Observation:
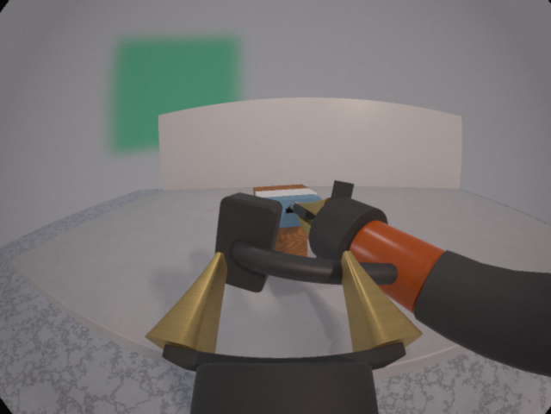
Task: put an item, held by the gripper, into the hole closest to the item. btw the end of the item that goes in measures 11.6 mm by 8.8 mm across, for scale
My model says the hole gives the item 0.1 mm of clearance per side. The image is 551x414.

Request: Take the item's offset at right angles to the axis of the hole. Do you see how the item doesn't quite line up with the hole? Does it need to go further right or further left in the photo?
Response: It needs to go further left.

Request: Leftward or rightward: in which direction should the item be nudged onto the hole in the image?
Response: Leftward

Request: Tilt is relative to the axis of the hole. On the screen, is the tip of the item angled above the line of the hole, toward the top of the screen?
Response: No

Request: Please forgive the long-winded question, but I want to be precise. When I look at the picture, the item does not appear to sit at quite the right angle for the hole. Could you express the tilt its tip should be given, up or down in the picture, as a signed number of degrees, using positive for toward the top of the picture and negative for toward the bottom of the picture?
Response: +3°

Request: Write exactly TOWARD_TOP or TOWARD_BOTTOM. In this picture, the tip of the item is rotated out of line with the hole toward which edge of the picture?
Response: TOWARD_BOTTOM

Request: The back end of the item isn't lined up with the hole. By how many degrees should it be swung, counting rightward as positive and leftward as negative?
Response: -5°

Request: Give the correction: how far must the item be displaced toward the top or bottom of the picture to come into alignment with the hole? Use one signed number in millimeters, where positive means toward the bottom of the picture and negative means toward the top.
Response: +7 mm
